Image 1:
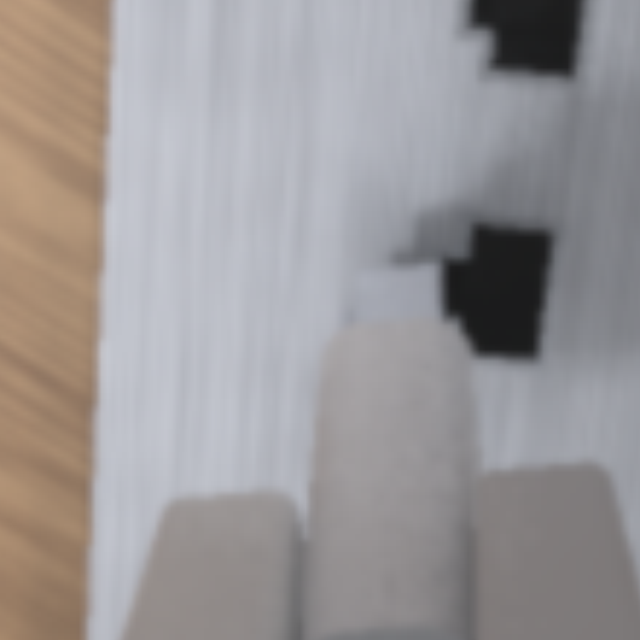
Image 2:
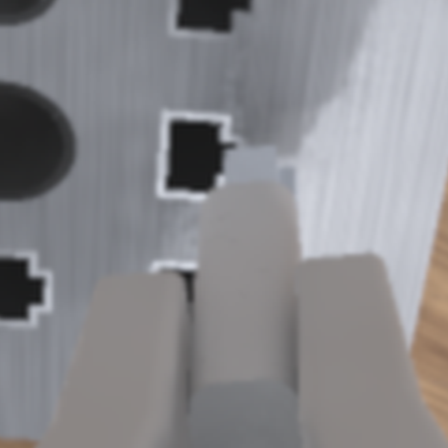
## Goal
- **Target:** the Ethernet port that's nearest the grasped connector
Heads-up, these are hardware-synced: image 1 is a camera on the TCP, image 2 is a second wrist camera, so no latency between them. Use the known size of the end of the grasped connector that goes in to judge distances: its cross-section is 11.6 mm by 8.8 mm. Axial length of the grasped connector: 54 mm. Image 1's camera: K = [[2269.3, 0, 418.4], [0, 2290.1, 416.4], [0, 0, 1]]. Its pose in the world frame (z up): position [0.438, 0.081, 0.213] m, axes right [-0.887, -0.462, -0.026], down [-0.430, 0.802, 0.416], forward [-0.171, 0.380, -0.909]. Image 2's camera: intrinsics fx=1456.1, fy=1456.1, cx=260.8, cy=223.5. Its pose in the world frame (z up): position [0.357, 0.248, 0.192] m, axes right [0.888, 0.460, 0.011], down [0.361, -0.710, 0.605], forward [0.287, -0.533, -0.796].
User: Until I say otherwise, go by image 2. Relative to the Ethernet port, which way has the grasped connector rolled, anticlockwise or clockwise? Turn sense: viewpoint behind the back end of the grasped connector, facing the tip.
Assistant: Anticlockwise
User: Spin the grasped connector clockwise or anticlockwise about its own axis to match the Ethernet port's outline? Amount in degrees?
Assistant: 12° clockwise
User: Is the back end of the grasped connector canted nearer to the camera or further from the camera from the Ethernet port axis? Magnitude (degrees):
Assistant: 6° nearer
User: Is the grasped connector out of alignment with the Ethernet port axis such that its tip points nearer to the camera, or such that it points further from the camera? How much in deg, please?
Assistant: 6° further
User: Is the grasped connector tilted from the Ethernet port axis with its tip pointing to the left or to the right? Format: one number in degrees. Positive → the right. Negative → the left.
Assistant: 1
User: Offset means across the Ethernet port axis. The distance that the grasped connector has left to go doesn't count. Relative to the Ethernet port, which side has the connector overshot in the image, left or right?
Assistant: Right
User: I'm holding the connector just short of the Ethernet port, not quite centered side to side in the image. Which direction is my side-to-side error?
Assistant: Rightward.
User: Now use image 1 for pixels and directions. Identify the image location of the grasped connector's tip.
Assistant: (406, 327)
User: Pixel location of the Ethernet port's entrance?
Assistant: (505, 293)
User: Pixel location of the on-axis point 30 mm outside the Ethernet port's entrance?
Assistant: (509, 441)
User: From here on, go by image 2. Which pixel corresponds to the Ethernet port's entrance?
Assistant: (193, 156)
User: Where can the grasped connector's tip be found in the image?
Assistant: (255, 185)
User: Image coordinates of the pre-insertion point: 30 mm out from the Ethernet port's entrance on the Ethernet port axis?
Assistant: (186, 298)
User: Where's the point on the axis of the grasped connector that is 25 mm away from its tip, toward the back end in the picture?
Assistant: (253, 289)
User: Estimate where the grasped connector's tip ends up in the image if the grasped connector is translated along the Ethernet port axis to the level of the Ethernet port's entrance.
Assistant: (255, 154)
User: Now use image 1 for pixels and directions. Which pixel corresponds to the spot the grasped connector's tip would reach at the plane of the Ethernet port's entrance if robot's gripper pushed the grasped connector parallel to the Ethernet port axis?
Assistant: (408, 296)
